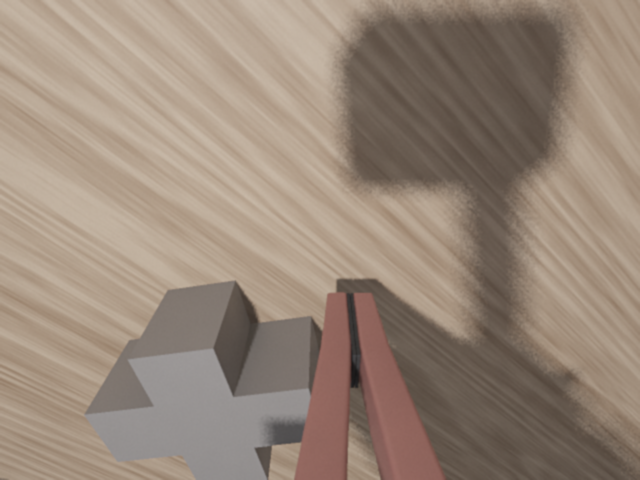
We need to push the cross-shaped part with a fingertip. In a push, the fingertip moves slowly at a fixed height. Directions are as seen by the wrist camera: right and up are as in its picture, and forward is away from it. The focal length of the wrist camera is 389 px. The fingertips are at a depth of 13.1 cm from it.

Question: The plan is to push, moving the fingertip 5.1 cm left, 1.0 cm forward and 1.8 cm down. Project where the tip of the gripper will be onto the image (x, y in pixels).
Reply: (205, 352)

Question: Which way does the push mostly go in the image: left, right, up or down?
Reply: left

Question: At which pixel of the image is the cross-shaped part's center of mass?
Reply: (217, 386)

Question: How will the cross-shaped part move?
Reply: It slides, and turns counterclockwise by about 20° (seen from above).
